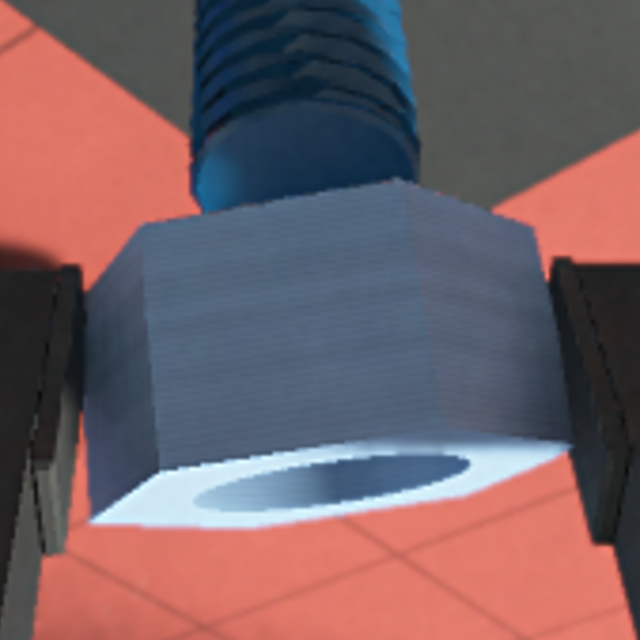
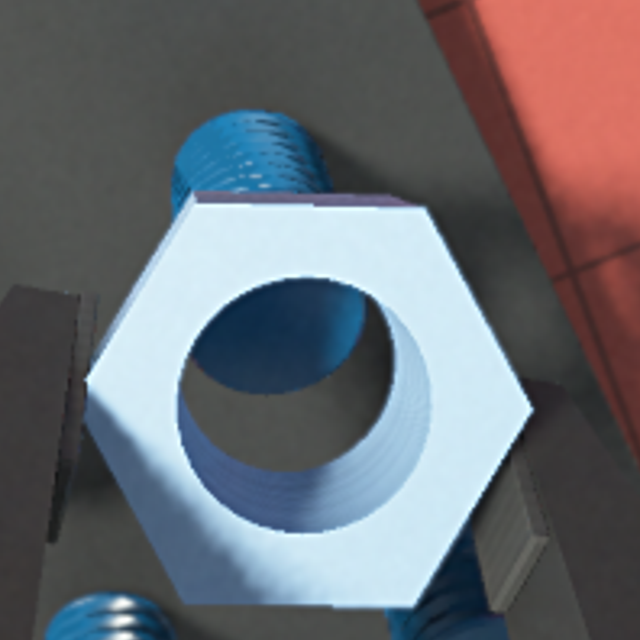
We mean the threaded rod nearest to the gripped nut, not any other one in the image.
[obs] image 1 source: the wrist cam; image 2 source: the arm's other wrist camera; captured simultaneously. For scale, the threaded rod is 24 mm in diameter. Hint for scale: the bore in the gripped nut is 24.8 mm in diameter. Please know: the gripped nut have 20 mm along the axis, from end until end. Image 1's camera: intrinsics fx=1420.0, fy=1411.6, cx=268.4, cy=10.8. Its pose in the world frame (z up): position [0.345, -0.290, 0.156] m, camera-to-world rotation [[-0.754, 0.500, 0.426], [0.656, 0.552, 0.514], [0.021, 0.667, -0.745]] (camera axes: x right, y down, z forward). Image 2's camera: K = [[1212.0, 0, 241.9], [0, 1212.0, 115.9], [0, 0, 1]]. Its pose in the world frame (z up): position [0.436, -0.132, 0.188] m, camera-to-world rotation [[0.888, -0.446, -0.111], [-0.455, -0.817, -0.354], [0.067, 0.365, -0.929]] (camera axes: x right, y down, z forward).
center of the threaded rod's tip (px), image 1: (306, 186)
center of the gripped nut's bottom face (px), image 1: (301, 263)
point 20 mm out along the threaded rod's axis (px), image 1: (315, 355)
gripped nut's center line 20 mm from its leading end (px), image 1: (331, 480)
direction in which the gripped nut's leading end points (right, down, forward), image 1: [-0.12, -0.88, 0.46]
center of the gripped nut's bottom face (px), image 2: (287, 362)
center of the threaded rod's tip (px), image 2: (272, 317)
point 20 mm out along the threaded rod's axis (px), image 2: (289, 415)
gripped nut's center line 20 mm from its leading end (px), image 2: (304, 404)
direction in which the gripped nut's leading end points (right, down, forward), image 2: [-0.05, 0.00, 1.00]
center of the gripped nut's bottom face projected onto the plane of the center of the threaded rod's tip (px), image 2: (279, 318)
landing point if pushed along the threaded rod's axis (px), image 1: (297, 187)
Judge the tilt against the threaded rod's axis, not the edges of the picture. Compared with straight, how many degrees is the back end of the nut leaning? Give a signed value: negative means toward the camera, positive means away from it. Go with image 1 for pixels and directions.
+21°
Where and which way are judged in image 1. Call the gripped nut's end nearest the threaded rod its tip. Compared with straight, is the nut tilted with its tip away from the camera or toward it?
It's tilted with its tip toward the camera.
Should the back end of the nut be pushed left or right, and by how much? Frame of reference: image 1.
Left, 5°
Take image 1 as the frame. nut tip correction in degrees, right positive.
5
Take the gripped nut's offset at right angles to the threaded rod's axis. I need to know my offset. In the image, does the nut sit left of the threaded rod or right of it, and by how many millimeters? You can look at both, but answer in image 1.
Left of it, 1 mm
